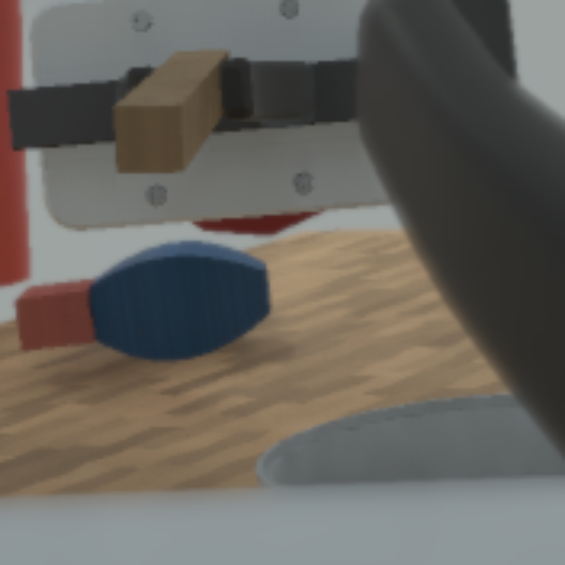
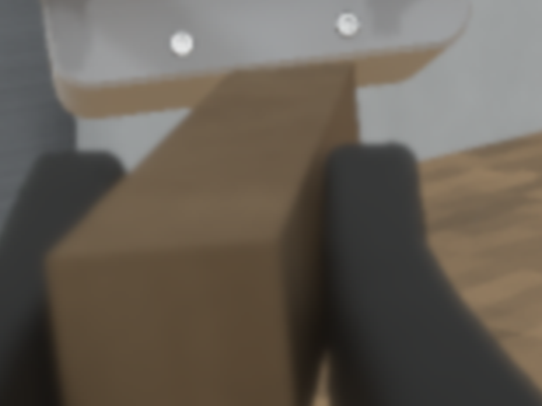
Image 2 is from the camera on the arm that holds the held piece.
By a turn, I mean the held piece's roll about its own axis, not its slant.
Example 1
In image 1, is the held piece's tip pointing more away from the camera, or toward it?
Toward

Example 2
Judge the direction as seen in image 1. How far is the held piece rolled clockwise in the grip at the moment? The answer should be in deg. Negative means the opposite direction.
3

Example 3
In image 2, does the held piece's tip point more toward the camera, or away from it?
Away
